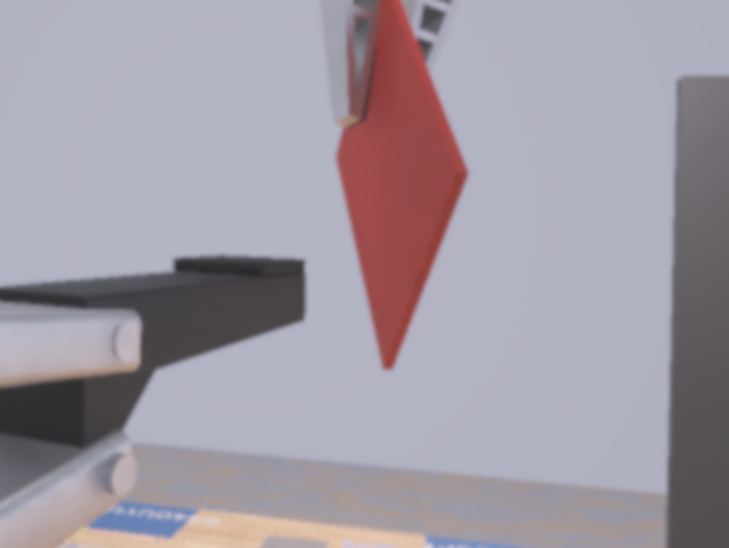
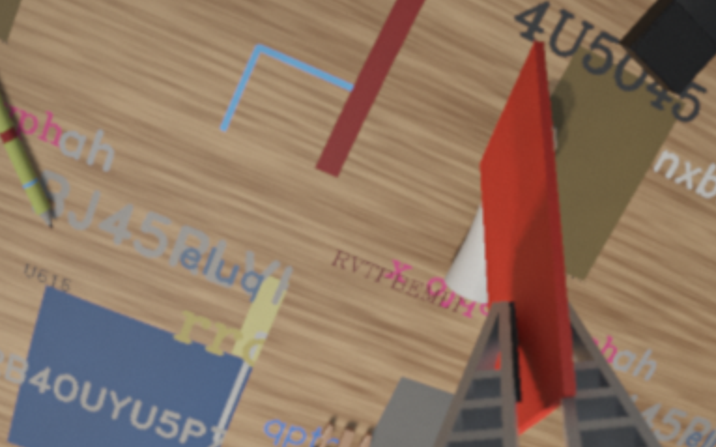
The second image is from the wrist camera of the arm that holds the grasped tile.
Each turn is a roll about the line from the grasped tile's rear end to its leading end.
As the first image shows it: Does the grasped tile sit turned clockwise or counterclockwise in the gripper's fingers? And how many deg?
16° counterclockwise

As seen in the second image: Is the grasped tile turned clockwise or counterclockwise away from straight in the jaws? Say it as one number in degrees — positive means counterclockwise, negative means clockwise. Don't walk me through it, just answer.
-16

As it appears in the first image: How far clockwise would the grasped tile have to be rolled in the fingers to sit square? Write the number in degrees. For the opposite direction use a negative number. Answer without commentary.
16

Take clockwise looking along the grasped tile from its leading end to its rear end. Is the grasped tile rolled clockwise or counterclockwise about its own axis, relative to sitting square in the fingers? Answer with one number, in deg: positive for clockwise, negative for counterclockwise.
-16
